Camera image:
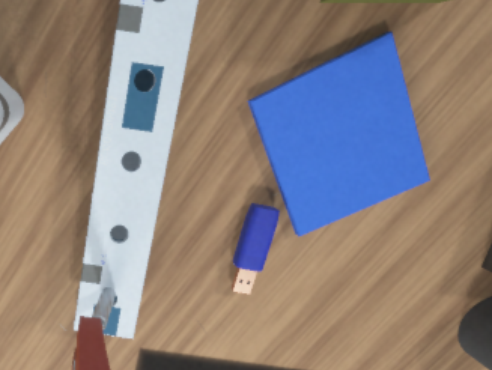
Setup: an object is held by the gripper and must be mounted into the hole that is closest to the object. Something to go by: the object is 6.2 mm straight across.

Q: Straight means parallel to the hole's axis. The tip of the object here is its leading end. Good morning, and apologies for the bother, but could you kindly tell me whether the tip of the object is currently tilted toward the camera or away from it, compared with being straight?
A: Away
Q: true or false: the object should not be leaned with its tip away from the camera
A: true
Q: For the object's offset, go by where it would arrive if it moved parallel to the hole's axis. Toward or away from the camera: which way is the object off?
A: Toward the camera
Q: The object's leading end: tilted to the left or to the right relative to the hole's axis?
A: right
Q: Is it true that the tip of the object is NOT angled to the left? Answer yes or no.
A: yes
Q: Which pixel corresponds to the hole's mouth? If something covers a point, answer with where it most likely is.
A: (108, 299)
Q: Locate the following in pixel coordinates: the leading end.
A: (108, 293)
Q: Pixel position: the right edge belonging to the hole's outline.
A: (117, 299)
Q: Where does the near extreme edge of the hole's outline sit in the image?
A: (108, 291)
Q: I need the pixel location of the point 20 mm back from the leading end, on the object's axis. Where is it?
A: (103, 308)
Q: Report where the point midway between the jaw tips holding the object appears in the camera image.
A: (85, 341)
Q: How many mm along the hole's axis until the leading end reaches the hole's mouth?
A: 2 mm
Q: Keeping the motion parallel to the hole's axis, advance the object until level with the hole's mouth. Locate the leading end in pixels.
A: (108, 292)
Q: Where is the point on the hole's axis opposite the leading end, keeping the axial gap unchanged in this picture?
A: (108, 300)
